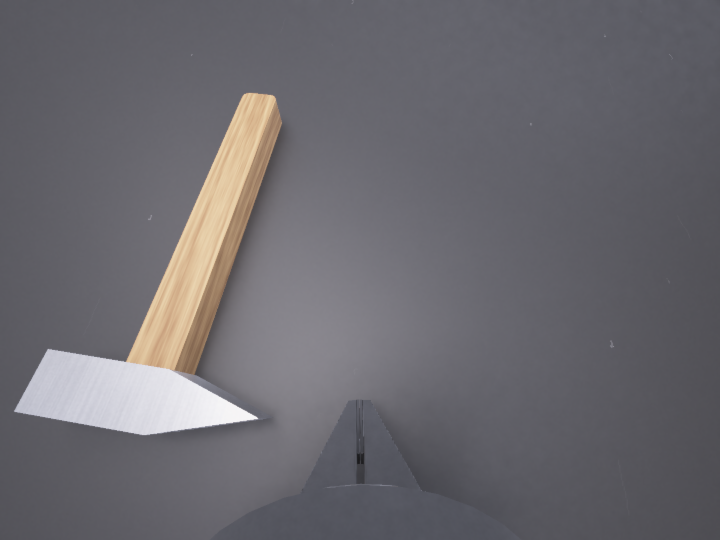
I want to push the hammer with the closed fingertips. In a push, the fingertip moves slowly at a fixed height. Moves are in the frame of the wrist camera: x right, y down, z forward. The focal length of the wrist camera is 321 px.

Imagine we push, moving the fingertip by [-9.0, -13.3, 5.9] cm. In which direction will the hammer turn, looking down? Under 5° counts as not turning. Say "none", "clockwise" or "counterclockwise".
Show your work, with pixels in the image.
The push goes from [359, 403] to [200, 125].
In the image, it goes mostly up.
The center of mass is at [150, 371].
The push's line passes right of the center of mass.
Pushing up, right of the center of mass, turns it counterclockwise.
Answer: counterclockwise
